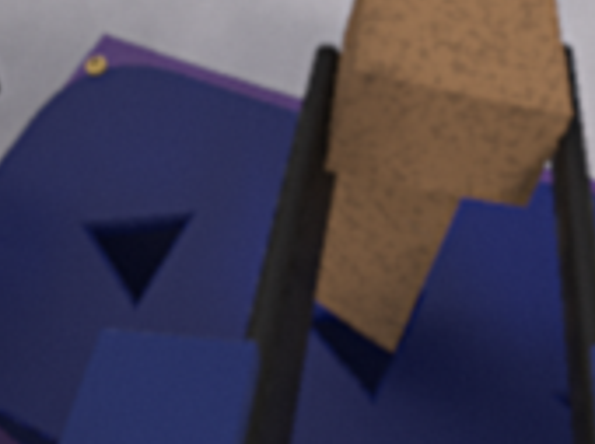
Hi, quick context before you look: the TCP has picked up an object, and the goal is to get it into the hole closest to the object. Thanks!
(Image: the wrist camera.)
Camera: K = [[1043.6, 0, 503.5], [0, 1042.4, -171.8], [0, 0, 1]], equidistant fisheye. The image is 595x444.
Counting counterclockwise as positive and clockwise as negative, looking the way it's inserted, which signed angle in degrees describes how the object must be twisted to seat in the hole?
-19.6°

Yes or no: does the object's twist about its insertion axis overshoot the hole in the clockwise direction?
No

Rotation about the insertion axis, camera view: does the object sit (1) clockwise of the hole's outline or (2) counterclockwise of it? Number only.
2

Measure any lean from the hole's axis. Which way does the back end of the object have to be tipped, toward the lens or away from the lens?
Toward the lens

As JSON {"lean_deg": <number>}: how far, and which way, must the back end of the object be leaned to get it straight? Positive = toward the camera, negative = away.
{"lean_deg": 3.0}

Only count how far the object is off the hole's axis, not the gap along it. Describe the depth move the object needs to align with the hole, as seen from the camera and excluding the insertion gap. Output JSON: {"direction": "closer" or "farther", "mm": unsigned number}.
{"direction": "closer", "mm": 0.9}

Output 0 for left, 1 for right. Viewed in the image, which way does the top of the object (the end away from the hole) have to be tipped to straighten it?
0
